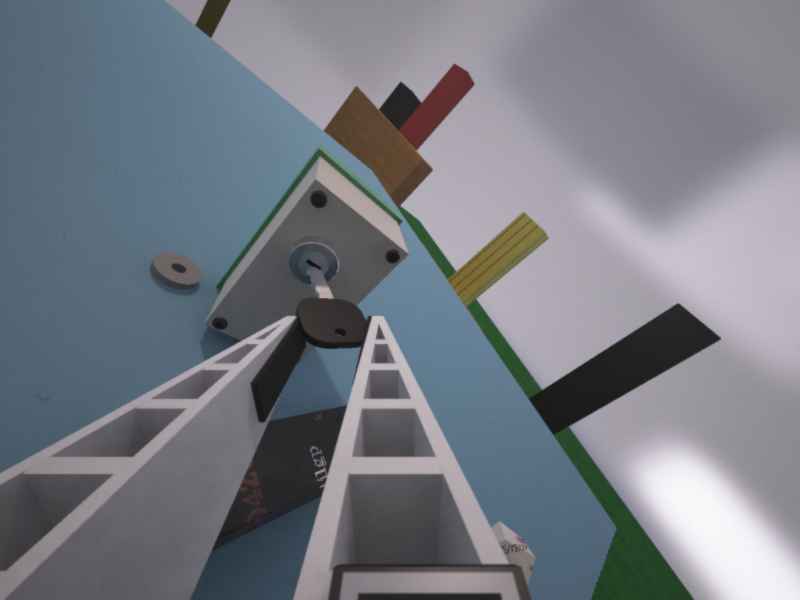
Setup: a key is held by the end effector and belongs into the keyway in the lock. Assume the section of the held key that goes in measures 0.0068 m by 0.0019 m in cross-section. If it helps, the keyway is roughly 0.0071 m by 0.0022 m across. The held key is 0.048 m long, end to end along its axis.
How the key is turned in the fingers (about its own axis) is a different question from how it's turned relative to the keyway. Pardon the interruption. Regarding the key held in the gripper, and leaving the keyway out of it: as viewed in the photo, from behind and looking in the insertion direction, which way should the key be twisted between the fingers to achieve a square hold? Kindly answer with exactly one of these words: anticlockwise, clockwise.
anticlockwise
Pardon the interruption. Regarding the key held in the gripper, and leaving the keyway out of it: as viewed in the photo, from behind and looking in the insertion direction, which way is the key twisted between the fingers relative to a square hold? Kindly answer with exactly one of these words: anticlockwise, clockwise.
clockwise
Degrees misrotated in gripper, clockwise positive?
+23°
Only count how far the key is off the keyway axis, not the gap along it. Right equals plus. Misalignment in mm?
-0.7 mm
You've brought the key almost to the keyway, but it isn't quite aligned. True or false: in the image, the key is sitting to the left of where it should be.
True
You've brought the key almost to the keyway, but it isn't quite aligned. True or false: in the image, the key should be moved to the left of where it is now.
False
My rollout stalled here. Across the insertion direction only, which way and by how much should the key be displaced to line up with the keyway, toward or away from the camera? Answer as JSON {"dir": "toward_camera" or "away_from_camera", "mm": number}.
{"dir": "toward_camera", "mm": 1.1}
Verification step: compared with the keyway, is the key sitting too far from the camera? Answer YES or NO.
YES
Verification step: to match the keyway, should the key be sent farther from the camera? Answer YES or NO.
NO
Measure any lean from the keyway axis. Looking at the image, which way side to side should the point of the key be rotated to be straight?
Right
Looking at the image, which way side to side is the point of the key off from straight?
Left
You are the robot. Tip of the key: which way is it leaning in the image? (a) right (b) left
b
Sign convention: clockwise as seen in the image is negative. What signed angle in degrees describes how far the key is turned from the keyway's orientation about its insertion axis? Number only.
22
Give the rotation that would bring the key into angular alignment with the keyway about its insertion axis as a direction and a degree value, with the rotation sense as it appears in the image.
clockwise 22 deg
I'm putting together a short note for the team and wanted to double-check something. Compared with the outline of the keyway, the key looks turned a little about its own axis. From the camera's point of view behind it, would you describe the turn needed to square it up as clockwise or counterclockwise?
Clockwise
